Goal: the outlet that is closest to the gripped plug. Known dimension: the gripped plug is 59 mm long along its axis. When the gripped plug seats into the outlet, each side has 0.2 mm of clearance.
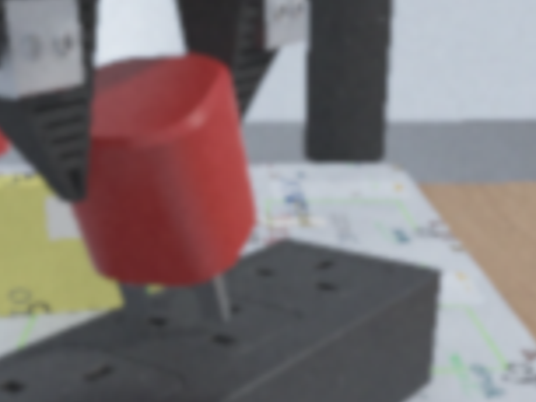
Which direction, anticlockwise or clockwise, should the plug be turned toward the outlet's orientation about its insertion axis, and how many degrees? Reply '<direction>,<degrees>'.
clockwise,16

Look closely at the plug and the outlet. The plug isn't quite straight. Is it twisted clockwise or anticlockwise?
anticlockwise

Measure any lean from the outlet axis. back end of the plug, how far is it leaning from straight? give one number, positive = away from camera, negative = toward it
-18°

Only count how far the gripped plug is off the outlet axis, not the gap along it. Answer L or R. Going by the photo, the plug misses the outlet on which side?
L

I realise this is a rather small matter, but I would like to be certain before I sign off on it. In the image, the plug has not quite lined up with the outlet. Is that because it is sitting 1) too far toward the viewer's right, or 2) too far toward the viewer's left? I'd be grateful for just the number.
2

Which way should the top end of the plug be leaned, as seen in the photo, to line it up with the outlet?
Right
